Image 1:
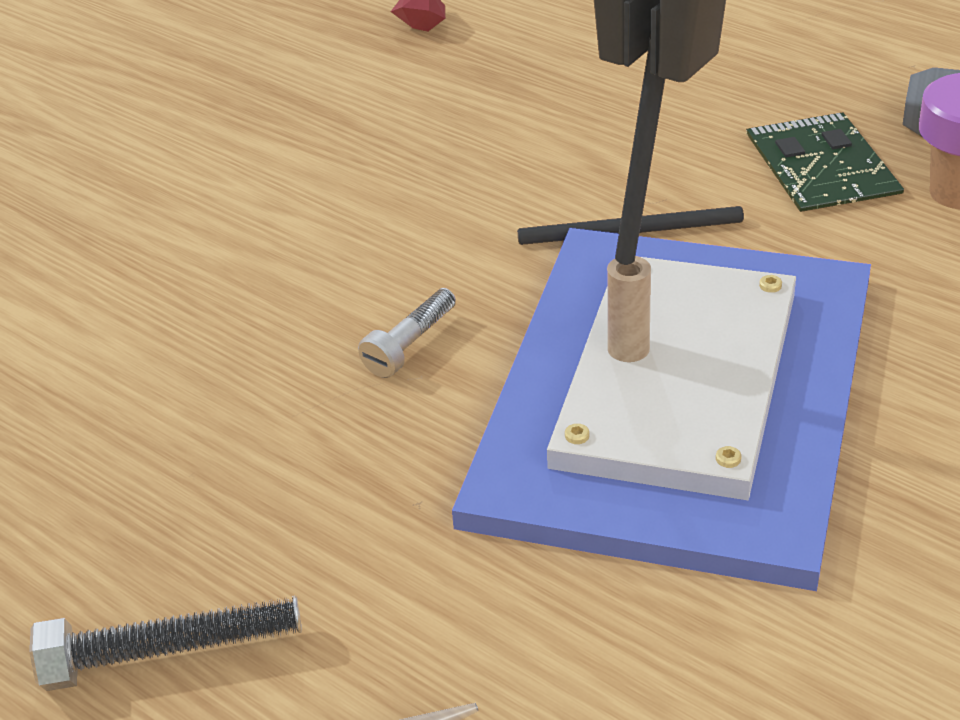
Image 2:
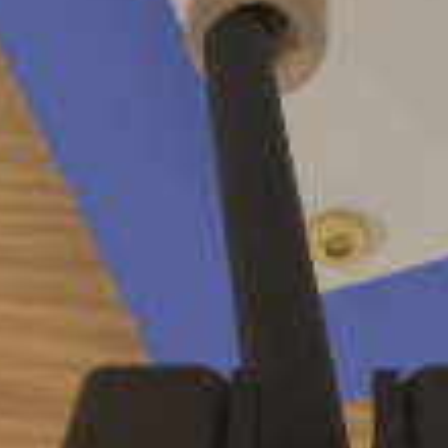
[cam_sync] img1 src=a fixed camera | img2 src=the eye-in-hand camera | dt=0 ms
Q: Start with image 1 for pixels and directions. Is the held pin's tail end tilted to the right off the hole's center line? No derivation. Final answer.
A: Yes
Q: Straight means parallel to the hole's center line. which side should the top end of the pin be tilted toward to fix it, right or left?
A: left
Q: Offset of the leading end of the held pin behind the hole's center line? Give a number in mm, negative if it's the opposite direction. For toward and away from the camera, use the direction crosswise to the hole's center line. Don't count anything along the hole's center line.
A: 1
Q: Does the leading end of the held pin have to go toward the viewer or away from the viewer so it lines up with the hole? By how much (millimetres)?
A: 1 mm toward
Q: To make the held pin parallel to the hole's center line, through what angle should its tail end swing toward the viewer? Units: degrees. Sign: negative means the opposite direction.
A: 1
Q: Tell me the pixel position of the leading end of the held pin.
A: (624, 260)
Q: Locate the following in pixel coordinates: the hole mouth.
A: (629, 268)
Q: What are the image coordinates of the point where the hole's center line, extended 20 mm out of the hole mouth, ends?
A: (629, 193)
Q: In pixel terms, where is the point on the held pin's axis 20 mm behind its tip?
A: (636, 185)
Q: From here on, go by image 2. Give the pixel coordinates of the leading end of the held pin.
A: (234, 42)
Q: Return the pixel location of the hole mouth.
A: (256, 37)
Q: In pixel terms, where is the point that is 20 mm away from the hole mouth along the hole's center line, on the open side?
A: (248, 193)
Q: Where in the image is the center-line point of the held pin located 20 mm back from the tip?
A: (255, 173)
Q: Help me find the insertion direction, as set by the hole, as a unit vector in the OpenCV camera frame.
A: [0.00, -0.53, 0.85]
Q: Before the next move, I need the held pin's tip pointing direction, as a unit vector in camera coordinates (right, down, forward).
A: [-0.10, -0.45, 0.89]
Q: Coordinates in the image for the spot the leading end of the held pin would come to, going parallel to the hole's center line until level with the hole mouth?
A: (235, 32)
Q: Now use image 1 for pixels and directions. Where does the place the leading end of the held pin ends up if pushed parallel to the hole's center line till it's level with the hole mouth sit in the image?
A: (624, 265)
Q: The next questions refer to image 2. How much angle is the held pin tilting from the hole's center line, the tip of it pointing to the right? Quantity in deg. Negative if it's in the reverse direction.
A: -5
